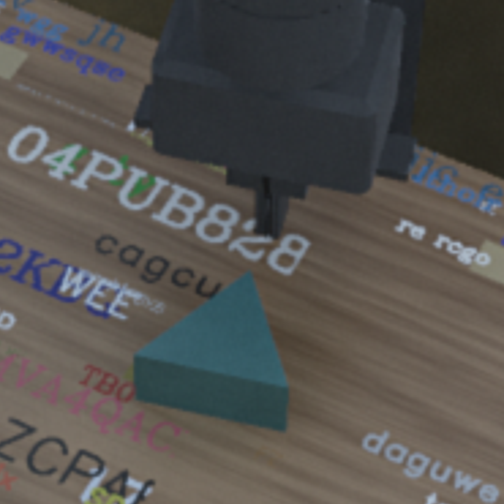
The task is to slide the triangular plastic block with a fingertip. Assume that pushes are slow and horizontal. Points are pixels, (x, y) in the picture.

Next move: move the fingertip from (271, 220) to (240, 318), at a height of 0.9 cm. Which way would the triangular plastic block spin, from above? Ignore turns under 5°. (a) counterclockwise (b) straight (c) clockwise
b
